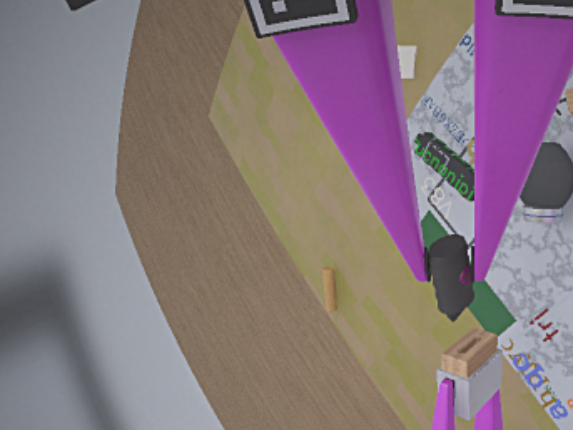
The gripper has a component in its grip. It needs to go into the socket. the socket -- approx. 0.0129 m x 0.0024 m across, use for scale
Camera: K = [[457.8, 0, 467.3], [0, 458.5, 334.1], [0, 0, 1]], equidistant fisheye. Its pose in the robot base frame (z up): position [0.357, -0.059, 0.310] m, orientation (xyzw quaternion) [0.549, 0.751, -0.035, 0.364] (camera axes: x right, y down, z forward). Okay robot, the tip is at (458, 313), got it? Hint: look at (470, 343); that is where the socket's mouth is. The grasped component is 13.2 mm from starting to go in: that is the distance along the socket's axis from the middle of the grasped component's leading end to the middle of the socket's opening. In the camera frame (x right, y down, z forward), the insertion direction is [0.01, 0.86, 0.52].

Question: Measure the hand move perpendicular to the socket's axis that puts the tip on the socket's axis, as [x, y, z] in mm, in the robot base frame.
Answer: [-0.6, 2.5, -3.2]
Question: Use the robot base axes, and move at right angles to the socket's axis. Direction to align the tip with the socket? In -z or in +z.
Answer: -z
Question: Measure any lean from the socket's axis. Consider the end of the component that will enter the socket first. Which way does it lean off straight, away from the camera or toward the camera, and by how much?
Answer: Away from the camera, 10°
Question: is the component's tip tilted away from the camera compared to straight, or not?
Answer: yes
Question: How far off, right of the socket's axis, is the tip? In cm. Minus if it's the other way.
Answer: -0.4
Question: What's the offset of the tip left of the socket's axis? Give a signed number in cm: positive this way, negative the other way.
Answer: 0.4
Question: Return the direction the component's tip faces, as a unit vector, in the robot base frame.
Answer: [0.95, 0.10, -0.29]
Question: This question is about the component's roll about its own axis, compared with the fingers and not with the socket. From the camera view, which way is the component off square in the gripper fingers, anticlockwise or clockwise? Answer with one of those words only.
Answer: clockwise
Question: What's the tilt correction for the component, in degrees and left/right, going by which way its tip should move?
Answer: 7° left
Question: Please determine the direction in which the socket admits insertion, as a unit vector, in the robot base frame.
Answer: [0.99, 0.11, -0.09]
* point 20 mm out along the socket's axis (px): (469, 294)
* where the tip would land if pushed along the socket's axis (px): (459, 345)
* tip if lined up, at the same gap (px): (470, 311)
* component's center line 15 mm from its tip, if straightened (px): (457, 274)
